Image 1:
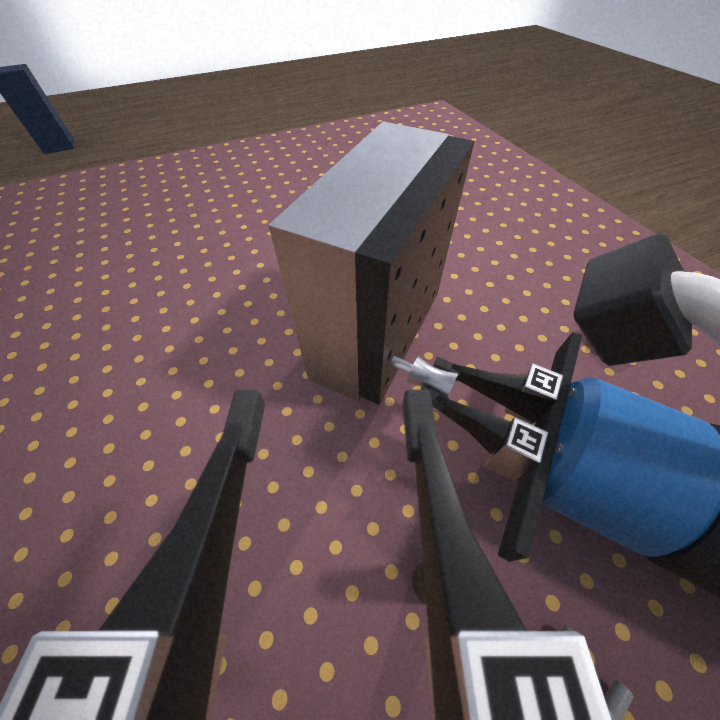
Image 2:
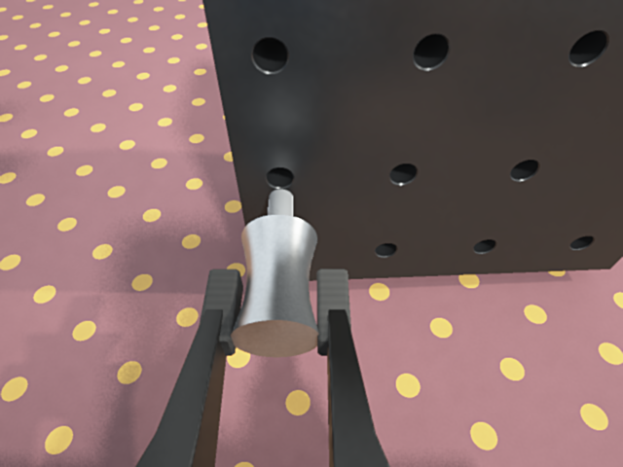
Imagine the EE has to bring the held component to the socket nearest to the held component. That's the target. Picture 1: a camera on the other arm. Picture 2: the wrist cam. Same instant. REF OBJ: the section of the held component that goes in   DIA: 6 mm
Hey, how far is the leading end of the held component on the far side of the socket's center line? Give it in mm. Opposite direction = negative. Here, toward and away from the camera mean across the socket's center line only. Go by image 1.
+3.9
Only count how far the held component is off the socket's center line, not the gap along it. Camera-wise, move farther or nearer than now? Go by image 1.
Nearer
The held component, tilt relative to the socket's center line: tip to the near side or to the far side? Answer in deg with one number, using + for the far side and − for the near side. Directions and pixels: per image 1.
-0.9
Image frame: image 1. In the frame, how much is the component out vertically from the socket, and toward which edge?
2.6 mm, toward the bottom edge
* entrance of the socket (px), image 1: (389, 354)
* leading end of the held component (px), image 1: (392, 360)
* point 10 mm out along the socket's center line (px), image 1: (405, 361)
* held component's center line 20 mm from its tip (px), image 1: (422, 374)
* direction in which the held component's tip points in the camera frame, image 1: [-0.88, -0.40, 0.25]
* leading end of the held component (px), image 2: (281, 197)
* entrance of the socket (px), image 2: (280, 178)
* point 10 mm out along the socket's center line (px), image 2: (279, 207)
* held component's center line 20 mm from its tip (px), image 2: (278, 263)
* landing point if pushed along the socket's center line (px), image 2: (281, 192)
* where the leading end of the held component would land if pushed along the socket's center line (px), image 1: (389, 359)
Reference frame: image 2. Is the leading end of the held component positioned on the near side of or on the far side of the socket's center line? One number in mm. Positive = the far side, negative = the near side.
+4.6
